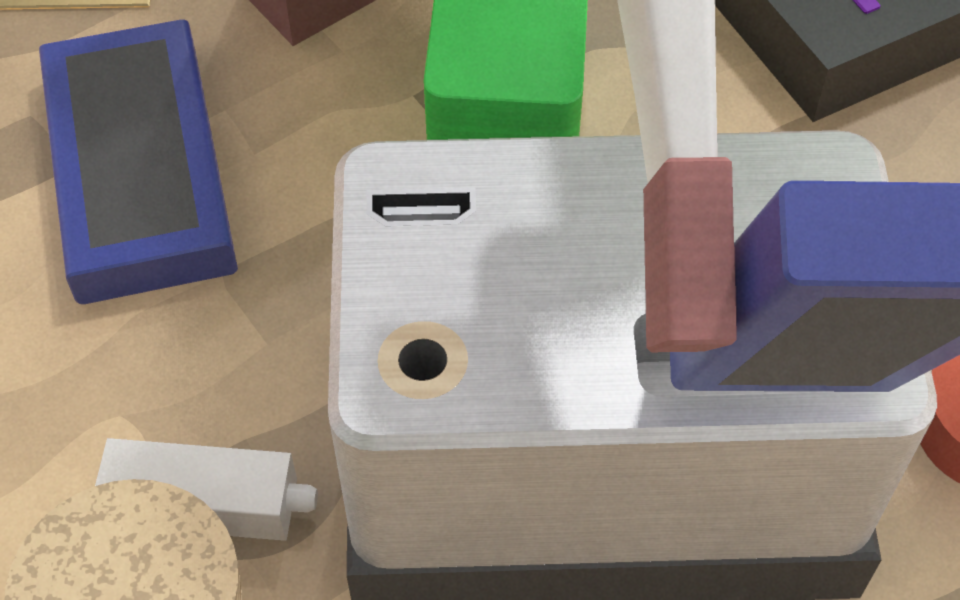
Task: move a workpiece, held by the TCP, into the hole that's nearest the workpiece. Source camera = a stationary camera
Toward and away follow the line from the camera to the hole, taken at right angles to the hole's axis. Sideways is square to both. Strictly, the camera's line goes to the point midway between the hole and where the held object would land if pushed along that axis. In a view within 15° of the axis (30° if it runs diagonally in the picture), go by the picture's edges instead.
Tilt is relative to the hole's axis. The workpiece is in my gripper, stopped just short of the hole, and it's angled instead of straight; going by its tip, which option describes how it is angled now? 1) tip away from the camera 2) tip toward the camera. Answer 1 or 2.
1
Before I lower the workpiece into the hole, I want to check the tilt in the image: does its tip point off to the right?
No
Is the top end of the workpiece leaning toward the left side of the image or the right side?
Right side
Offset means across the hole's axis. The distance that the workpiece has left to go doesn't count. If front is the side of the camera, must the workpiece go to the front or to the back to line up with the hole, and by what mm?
To the back, 2.3 mm.
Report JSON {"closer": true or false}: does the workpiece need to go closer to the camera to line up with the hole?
{"closer": false}
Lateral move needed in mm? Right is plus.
-3.2 mm
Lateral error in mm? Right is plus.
3.2 mm
